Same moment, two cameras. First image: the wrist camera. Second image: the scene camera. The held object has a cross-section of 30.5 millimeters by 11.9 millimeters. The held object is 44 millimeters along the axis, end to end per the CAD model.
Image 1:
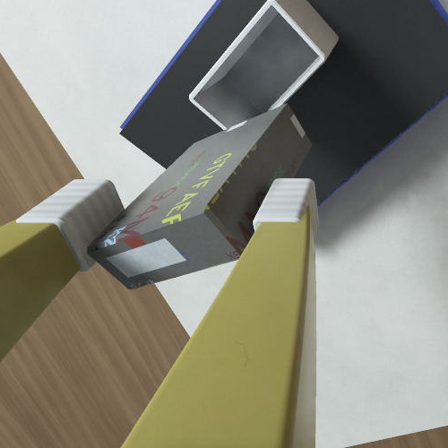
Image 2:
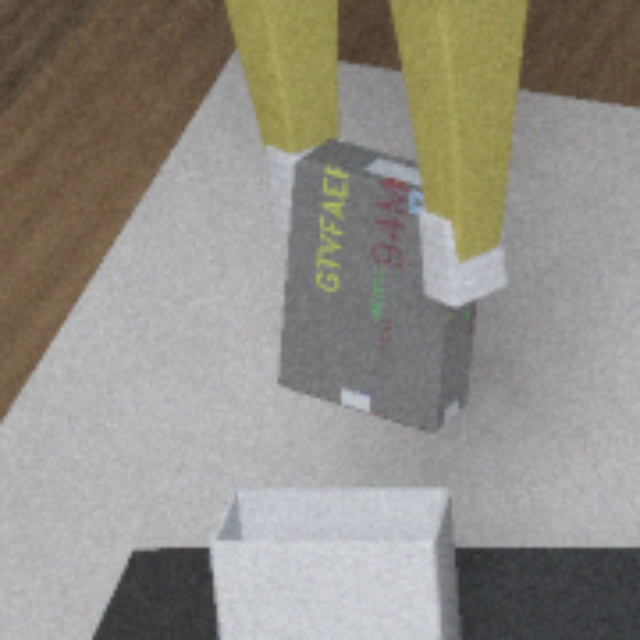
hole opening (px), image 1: x=255, y=79
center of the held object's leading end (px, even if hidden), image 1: x=253, y=142
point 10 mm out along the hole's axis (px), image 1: x=244, y=88
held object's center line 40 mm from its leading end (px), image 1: x=173, y=241
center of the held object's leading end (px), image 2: x=372, y=398
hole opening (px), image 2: x=331, y=514
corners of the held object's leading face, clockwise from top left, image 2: x=283, y=387, x=312, y=364, x=460, y=409, x=433, y=433
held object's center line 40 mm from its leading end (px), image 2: x=390, y=190
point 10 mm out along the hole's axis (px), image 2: x=326, y=463
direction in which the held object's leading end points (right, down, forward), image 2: [-0.14, 0.91, 0.39]
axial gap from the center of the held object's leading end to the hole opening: 17.1 mm
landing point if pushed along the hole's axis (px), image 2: x=379, y=485
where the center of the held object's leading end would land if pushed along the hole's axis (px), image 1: x=269, y=121
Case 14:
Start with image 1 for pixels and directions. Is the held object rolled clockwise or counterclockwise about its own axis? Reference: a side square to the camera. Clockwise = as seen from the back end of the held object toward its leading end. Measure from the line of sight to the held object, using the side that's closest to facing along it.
clockwise
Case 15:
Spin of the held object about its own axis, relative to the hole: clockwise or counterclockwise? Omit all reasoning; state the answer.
clockwise
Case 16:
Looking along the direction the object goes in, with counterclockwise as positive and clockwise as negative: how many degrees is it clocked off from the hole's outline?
-18°
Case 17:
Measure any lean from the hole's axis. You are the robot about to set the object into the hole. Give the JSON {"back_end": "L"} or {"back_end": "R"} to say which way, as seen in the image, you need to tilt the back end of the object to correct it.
{"back_end": "R"}
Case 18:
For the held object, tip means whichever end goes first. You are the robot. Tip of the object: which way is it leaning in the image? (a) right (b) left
a
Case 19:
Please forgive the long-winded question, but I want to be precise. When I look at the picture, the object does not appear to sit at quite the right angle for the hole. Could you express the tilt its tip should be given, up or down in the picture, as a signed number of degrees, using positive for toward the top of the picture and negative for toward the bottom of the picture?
-6°
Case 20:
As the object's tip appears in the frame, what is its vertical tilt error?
Tip tilted up
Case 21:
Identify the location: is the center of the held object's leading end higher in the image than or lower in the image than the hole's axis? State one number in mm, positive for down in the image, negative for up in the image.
12.1
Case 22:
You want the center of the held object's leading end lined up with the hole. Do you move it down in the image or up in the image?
up
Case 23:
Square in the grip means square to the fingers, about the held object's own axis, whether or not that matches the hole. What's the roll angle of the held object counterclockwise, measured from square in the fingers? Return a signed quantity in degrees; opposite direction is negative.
24
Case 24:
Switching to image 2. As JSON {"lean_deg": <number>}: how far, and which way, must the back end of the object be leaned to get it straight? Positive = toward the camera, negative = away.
{"lean_deg": -2}
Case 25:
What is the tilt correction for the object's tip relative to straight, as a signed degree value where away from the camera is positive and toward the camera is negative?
-2°
